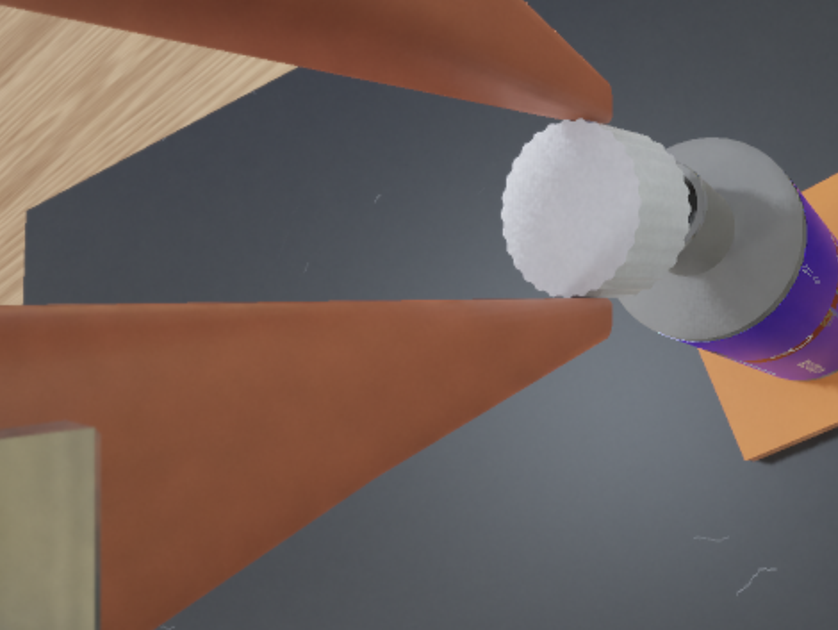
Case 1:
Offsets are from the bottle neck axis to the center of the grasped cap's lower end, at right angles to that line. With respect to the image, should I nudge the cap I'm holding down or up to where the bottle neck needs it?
up

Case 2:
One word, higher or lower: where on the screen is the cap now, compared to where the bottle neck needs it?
lower

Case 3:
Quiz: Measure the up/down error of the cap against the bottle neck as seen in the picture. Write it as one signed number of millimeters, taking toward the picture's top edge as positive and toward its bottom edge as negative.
-5.2 mm

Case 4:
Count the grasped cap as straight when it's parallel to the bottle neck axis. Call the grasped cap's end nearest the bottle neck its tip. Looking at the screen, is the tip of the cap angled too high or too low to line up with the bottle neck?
Too high

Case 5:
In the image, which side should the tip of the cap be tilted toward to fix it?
Left

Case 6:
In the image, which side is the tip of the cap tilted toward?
Right

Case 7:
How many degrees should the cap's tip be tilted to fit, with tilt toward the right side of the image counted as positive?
-11°
